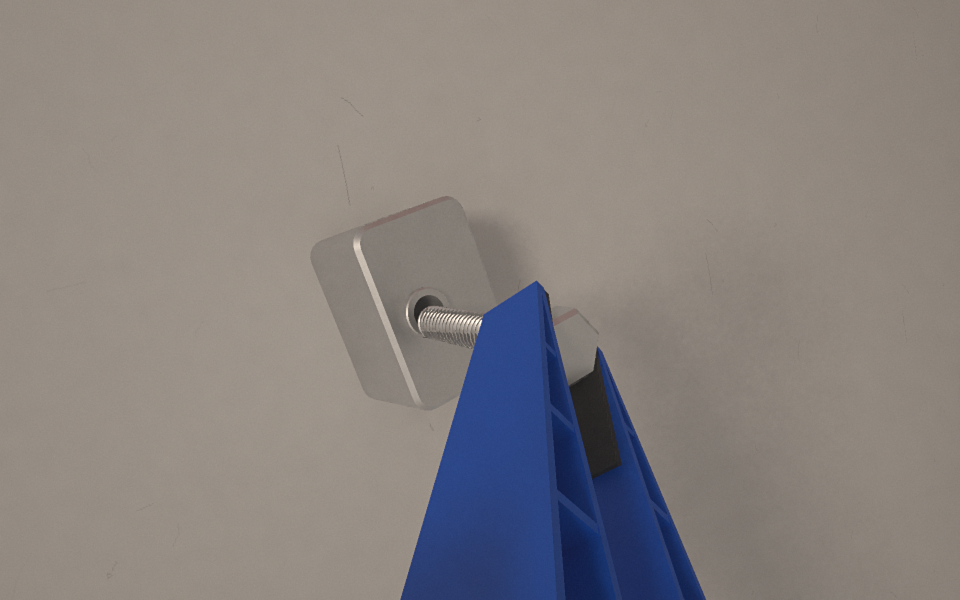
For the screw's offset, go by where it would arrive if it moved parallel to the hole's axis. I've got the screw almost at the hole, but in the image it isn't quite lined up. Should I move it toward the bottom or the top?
top

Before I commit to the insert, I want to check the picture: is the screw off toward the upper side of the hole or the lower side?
It's off toward the lower side in the picture.

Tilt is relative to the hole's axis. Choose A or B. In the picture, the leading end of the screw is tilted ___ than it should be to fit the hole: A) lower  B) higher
B

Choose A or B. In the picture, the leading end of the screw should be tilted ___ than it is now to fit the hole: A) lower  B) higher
A

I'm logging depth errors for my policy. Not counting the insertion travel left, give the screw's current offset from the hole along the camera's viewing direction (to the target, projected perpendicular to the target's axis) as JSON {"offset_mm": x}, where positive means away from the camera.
{"offset_mm": -2.2}
